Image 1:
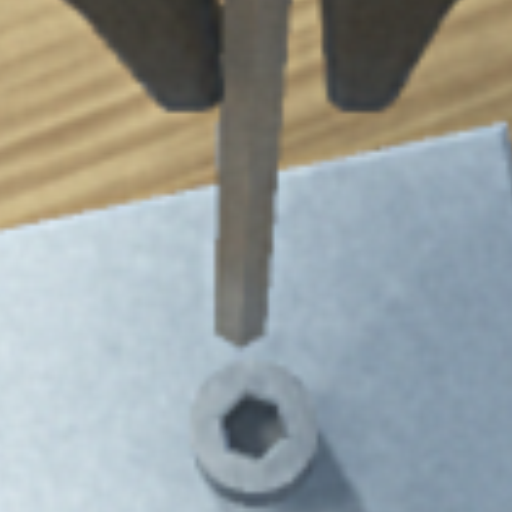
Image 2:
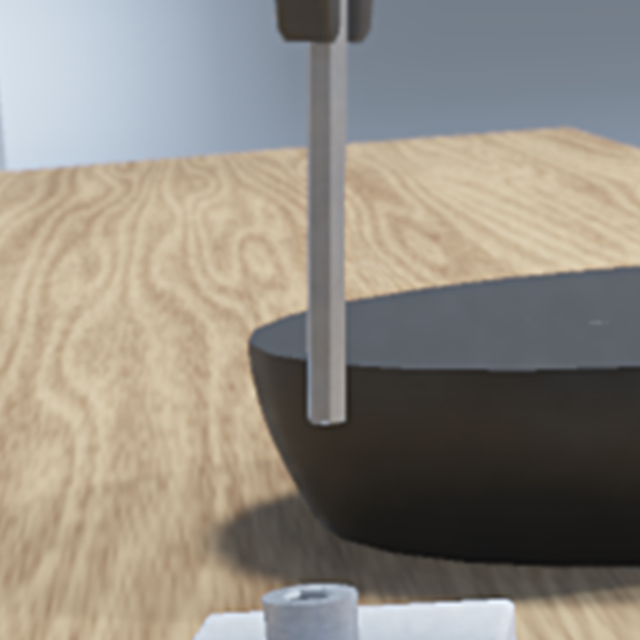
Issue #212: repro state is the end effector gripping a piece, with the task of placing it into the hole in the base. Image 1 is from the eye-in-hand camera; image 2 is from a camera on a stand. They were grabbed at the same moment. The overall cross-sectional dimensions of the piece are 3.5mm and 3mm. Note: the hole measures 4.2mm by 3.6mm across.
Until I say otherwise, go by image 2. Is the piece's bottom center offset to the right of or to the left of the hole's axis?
Right
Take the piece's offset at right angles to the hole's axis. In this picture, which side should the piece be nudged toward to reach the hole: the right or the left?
It should be nudged toward the left.
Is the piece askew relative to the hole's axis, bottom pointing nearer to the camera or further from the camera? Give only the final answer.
Further
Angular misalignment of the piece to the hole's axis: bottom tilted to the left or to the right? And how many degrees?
Left, 4 deg
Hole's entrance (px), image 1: (253, 426)
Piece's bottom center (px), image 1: (240, 320)
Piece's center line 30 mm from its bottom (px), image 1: (250, 97)
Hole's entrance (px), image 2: (309, 594)
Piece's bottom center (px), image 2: (326, 420)
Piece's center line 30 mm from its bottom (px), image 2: (326, 77)
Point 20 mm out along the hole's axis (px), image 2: (292, 374)
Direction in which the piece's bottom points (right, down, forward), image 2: [-0.01, 0.96, 0.29]
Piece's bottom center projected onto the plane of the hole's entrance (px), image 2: (339, 593)
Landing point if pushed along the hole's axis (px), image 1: (246, 383)
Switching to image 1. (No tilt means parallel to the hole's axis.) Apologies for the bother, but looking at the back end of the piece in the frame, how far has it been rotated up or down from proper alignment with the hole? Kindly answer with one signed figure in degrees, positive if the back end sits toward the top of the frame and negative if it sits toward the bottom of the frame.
+5°
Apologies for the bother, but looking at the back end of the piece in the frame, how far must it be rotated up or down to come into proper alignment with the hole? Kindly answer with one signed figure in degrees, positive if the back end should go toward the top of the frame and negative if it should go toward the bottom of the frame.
-5°
